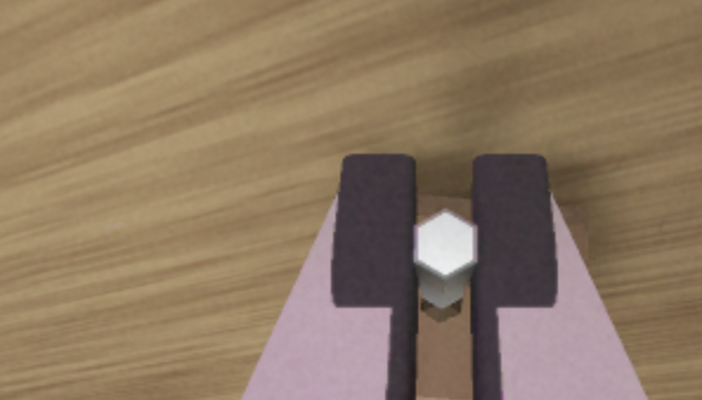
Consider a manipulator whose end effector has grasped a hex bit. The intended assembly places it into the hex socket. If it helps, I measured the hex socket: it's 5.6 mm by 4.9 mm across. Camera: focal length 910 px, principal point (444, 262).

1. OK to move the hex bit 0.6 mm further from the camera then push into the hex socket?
Not yet. That move goes the wrong way. Tilt the hex bit's back end 22 degrees further from the camera, pivoting on its tip. Roll it 5 degrees clockwise, as seen from its back end. Shift the hex bit 0.6 mm nearer to the camera. Then push it straight in.
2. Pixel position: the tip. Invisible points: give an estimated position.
(442, 286)
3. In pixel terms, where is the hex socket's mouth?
(441, 300)
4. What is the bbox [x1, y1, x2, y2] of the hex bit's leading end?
[422, 265, 461, 307]
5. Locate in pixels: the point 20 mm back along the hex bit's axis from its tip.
(443, 271)
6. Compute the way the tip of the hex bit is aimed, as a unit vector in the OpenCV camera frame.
[-0.01, 0.10, 0.99]
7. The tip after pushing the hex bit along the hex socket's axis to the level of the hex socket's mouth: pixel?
(442, 295)
